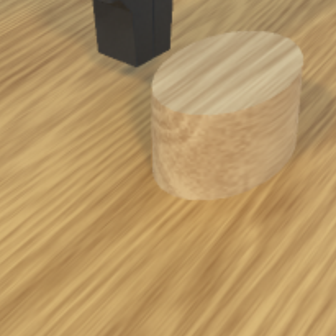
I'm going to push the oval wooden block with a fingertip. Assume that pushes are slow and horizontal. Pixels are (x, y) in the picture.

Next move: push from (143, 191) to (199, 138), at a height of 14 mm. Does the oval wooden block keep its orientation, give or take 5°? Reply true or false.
true
